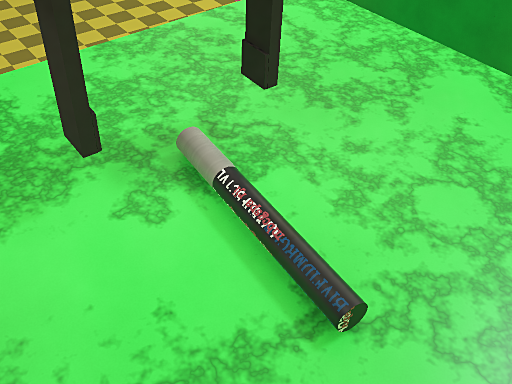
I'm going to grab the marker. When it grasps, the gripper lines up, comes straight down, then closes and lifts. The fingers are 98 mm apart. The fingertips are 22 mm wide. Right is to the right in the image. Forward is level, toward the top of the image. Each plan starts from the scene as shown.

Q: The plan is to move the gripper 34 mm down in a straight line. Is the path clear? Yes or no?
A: No

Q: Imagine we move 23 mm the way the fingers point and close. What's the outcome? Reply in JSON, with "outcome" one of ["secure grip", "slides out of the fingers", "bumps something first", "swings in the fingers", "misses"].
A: {"outcome": "secure grip"}

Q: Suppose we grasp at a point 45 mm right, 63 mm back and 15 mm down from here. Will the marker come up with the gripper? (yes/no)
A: no
